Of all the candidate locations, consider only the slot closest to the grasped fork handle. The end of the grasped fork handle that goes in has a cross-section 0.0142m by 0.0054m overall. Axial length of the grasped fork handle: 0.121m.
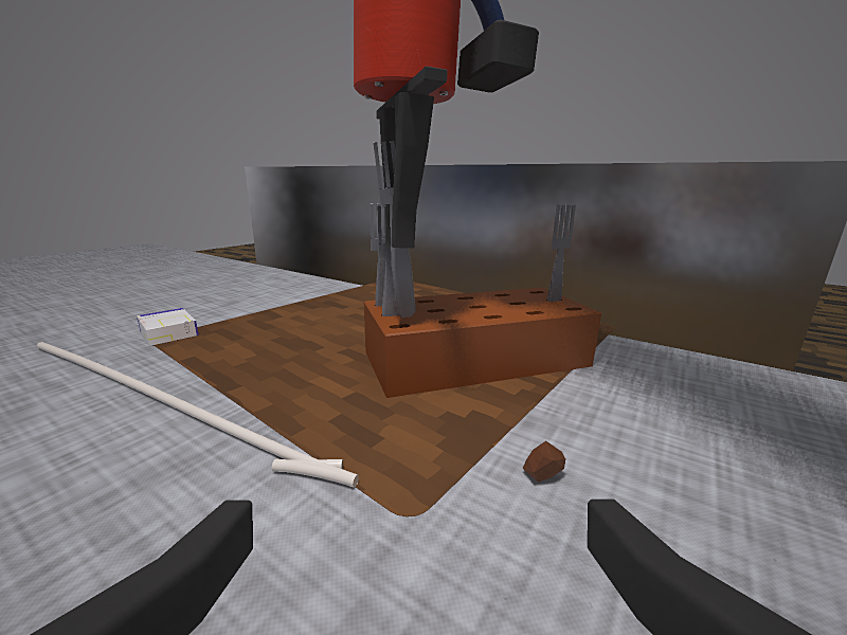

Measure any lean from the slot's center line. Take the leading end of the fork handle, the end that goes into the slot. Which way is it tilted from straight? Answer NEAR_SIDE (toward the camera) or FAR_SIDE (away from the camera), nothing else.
FAR_SIDE

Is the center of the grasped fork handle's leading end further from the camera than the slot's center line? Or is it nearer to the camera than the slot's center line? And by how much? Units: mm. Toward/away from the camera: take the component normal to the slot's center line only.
Unclear from this view: probably between 1.0 mm nearer and 9.0 mm further. A closer look or another angle would help.

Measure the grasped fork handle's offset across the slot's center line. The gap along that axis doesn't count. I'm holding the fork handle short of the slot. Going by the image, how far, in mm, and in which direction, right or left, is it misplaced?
5.4 mm, right

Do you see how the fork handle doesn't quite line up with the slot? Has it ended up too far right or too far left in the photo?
It's ended up too far right.

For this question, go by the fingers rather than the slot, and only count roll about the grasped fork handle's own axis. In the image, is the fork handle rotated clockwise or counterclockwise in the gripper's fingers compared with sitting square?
clockwise

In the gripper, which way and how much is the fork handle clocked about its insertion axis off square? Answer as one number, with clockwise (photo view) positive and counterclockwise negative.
12°

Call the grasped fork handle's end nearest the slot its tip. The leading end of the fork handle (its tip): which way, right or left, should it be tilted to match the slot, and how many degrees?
Left, 6°

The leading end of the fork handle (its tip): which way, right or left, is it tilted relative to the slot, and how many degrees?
Right, 6°
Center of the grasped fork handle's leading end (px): [407, 316]
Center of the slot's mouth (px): [399, 326]
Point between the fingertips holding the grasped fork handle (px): [399, 245]
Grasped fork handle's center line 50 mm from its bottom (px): [399, 251]
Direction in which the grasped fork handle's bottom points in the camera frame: [0.08, 0.90, 0.43]
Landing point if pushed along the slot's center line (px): [406, 325]
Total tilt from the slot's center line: 8°
